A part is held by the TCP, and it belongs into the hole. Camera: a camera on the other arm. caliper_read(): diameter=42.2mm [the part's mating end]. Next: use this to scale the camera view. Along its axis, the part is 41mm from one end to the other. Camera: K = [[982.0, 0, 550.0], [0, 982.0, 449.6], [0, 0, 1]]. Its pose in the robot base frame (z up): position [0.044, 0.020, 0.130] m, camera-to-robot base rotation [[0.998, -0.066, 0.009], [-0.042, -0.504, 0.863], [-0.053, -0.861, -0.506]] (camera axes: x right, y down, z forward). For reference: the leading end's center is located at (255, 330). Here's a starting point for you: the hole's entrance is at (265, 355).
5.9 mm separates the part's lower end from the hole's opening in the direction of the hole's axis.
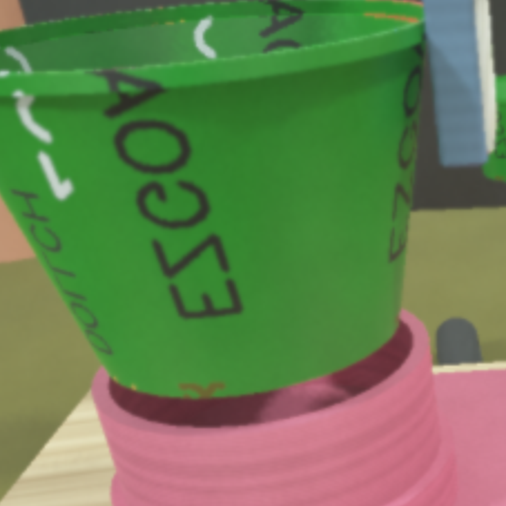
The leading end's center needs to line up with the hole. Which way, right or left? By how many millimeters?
right, 1 mm
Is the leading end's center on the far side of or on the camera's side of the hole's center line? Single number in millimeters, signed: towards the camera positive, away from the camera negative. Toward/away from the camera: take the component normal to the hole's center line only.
4
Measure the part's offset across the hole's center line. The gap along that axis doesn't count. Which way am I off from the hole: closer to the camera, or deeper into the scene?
Closer to the camera.
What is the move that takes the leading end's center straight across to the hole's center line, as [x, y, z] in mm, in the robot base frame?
[-0.7, 4.4, 0.0]
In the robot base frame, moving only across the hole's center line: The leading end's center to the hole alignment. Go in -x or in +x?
-x
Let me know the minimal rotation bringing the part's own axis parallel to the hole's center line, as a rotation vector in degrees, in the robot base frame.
[0, 0, 0]
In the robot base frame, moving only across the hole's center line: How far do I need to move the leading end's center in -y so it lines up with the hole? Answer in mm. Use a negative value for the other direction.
-4
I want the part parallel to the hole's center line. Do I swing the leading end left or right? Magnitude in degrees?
0.0°
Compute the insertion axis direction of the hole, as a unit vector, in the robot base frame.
[0.00, 0.00, -1.00]
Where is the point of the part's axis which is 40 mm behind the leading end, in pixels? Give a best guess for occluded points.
(190, 37)
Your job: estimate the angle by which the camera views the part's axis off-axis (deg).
68.5°
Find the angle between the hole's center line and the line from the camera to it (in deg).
67.1°
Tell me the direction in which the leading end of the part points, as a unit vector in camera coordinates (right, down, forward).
[0.05, 0.86, 0.51]
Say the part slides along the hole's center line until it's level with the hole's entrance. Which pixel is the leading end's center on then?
(263, 367)
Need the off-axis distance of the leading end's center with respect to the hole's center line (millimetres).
4 mm
